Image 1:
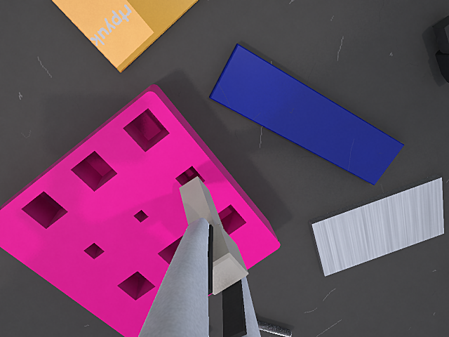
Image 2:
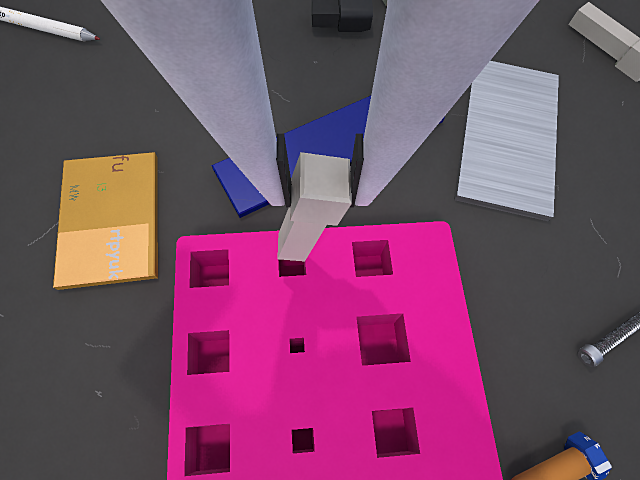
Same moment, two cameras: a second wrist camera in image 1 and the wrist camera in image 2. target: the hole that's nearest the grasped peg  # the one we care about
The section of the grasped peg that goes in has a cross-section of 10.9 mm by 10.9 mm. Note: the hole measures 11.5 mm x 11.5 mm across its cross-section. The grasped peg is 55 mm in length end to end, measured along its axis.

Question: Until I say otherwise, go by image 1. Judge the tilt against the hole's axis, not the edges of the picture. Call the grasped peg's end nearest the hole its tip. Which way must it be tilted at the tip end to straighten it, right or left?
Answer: right
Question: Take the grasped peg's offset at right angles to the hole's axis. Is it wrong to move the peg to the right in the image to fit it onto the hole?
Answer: Yes
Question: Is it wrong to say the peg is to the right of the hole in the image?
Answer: No
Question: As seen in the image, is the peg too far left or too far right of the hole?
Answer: Too far right
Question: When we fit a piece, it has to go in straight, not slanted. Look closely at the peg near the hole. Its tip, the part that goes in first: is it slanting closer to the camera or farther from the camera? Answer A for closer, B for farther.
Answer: A
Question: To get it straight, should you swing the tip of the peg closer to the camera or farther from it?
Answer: farther
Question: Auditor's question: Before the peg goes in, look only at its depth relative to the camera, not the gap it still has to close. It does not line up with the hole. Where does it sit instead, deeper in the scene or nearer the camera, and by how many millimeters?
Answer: Nearer the camera, 1 mm
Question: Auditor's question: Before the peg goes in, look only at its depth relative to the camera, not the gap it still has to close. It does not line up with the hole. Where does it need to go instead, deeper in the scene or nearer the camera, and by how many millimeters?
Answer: Deeper in the scene, 1 mm
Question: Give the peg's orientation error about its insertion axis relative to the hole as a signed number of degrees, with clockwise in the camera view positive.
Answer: 5°
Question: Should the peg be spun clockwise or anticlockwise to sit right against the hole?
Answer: anticlockwise
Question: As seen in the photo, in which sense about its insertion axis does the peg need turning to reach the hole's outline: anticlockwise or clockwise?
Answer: anticlockwise
